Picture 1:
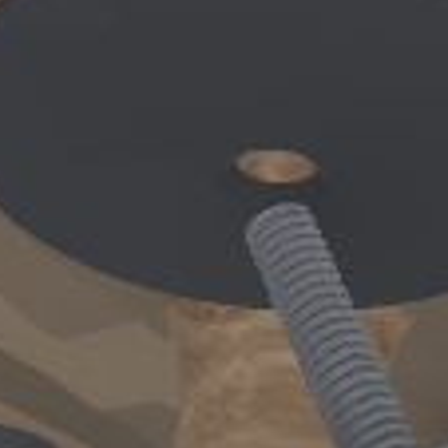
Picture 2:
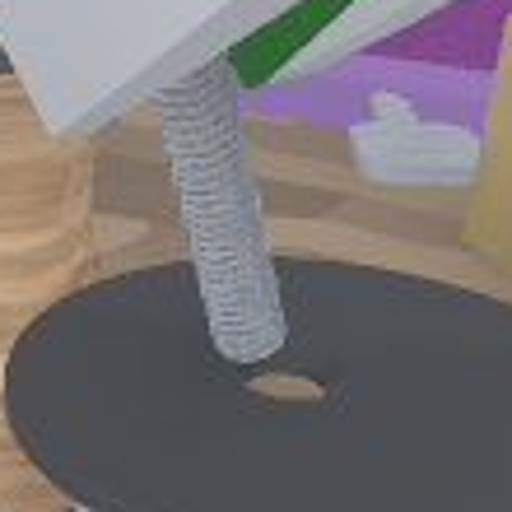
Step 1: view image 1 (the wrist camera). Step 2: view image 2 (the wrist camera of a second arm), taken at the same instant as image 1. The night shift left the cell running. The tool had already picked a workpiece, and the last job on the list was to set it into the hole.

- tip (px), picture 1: [278, 224]
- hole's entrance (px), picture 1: [273, 182]
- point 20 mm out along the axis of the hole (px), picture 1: [254, 351]
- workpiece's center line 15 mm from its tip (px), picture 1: [326, 334]
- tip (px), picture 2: [250, 337]
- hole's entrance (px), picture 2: [288, 371]
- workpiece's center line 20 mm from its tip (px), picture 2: [220, 205]
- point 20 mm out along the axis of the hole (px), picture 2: [316, 199]
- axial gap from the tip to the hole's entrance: 1.7 mm
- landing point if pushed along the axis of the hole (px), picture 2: [248, 351]
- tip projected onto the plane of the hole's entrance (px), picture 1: [279, 211]
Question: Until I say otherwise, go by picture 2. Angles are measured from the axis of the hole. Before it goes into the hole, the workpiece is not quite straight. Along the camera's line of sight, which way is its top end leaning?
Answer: Toward the camera
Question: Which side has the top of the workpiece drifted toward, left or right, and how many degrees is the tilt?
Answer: Left, 14°
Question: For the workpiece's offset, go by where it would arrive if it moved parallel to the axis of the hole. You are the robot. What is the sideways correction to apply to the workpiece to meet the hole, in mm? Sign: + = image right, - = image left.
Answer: +4.6 mm
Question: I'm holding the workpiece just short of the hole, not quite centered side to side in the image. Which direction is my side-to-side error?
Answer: Leftward.
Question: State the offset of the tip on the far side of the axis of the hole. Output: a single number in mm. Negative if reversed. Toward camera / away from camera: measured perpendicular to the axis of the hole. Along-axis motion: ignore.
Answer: 3.6
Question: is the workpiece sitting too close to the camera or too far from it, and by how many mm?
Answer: too far from the camera, 3.6 mm
